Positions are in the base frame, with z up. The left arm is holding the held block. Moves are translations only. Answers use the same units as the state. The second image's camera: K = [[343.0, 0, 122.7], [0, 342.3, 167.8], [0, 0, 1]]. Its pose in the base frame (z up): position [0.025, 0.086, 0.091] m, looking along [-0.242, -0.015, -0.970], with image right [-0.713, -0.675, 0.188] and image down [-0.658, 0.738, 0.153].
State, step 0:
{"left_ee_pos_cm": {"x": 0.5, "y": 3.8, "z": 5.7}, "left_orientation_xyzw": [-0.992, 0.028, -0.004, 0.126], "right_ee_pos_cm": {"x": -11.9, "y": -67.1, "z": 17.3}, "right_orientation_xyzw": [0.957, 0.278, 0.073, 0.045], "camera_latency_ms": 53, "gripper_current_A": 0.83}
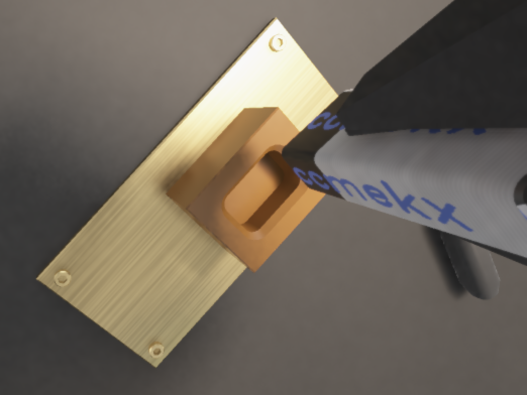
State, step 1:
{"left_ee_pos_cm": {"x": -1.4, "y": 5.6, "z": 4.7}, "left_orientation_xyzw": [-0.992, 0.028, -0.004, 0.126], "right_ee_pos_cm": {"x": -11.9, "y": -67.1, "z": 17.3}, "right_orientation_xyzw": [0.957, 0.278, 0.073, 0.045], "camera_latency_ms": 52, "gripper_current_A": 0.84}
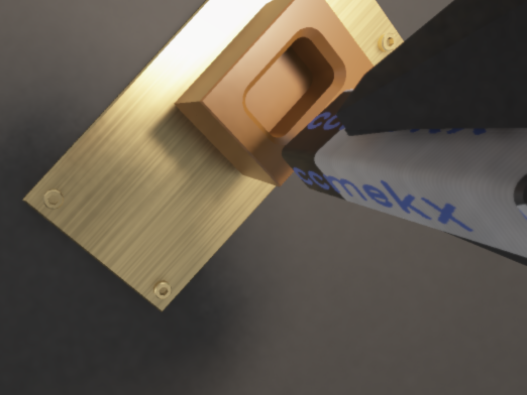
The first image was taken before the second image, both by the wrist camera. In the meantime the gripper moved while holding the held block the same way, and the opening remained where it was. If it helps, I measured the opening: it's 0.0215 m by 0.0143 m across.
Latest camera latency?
52 ms
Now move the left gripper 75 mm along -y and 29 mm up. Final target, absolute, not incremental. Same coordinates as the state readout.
{"x": -1.4, "y": -1.9, "z": 7.6}
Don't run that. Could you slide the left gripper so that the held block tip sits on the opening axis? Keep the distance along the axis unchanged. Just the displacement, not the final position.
{"x": 0.7, "y": -0.8, "z": 0.0}
